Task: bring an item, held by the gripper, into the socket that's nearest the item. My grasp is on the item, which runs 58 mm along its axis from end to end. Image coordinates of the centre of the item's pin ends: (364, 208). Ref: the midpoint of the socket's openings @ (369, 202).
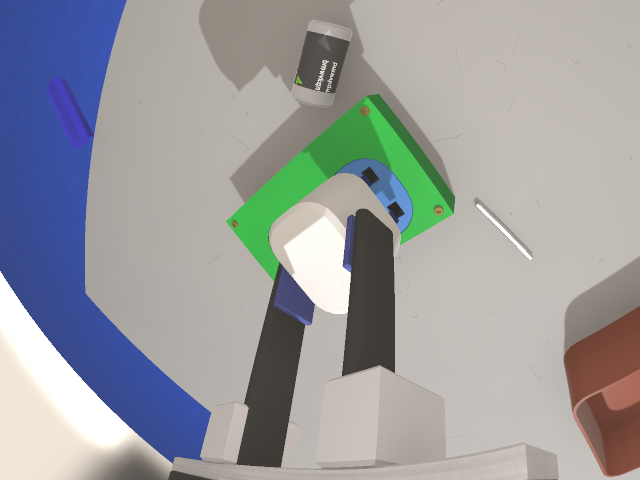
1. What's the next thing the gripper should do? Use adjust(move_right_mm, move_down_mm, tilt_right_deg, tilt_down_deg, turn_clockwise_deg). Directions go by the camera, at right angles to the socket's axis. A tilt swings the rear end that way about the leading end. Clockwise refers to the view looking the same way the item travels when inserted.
adjust(0.0, 0.0, 0, 0, 0)
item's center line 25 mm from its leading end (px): (349, 228)
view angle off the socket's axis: 25°
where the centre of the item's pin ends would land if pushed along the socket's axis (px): (369, 202)
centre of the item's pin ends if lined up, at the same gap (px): (364, 208)
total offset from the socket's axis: 0.0 mm
